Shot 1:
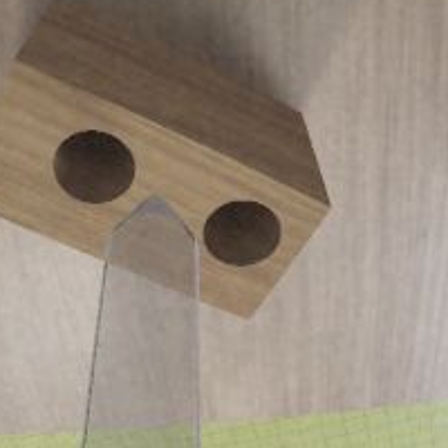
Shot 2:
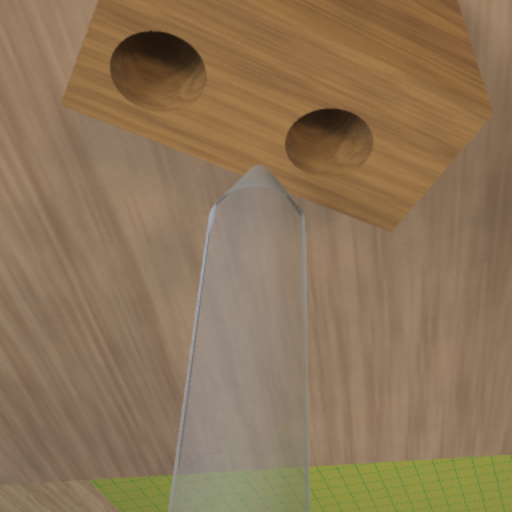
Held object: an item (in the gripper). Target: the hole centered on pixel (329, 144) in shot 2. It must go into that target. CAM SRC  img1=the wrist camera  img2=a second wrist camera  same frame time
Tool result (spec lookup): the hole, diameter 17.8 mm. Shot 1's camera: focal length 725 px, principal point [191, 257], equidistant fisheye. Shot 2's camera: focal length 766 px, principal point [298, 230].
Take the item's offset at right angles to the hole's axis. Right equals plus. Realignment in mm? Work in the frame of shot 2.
13 mm
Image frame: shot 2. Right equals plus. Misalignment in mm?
-13 mm
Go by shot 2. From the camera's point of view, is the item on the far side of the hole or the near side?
The near side
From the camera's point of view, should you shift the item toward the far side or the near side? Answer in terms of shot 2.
The far side
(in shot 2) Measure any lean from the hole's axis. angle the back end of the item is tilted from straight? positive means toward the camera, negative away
+5°
